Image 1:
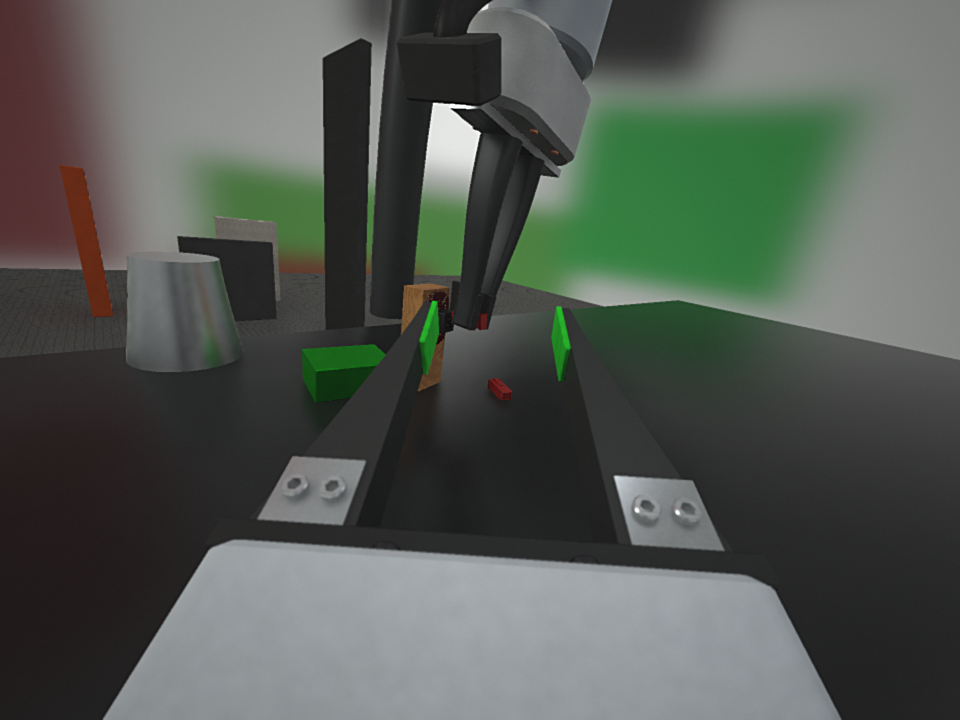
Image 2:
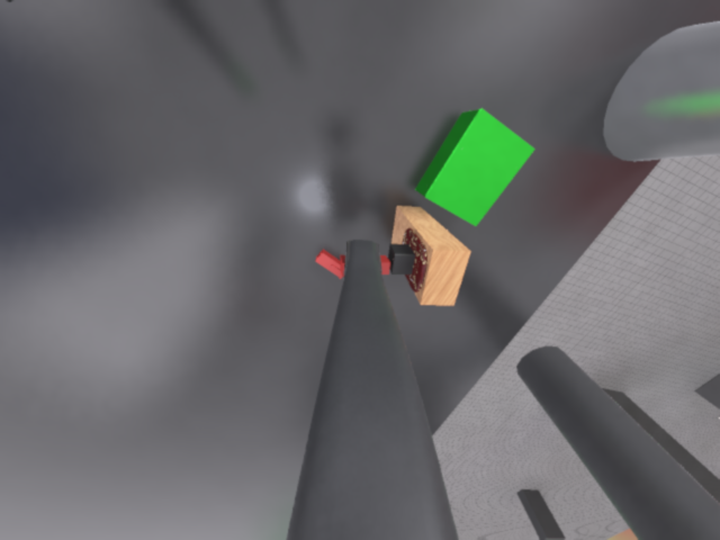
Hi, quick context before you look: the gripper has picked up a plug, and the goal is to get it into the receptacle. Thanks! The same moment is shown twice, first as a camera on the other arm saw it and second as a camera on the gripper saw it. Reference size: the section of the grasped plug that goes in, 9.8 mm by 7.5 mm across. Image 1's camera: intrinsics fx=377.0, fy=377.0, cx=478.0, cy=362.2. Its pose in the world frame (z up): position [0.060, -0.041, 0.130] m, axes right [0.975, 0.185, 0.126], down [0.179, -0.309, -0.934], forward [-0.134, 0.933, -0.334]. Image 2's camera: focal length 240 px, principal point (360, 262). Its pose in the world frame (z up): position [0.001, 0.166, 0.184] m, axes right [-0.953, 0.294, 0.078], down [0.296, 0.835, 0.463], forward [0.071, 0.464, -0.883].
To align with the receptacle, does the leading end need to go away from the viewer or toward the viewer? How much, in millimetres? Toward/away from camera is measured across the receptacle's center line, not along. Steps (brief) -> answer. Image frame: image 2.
Image 2: leading end at (387, 264), receptacle at (390, 258)
Image 1: leading end at (454, 316), receptacle at (449, 322)
Let g be the gap along the axis, d the offset away from image 2's camera, and s the offset downward in image 2
s ≈ 3.6 mm
In image 2 it looks 1.8 mm out along the axis: 0.97 g + 0.23 d = 1.8
In image 1 it looks -5.0 mm across the axis (down is positive): 0.72 d - 0.7 s = -5.0
Solving: g = 2.7 mm, d = -3.4 mm
Final answer: Away, 3.4 mm

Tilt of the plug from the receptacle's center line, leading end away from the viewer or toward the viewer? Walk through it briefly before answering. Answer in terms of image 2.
If it were straight, the plug would be seen about 78° from end-on
It's seen about 73° from end-on
Its rear end leans 78 - 73 = 5° toward the viewer, so its leading end points away from the viewer
Final answer: Away

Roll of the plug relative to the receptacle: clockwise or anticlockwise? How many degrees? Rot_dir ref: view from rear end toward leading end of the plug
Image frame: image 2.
Anticlockwise, 2 degrees
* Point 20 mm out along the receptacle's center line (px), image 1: (470, 328)
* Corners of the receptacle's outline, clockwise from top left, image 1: (447, 316), (453, 315), (451, 327), (445, 329)
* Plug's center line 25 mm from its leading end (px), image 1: (481, 321)
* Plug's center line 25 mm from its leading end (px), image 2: (344, 265)
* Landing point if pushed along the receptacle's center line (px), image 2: (392, 264)
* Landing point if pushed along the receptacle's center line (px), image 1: (451, 316)
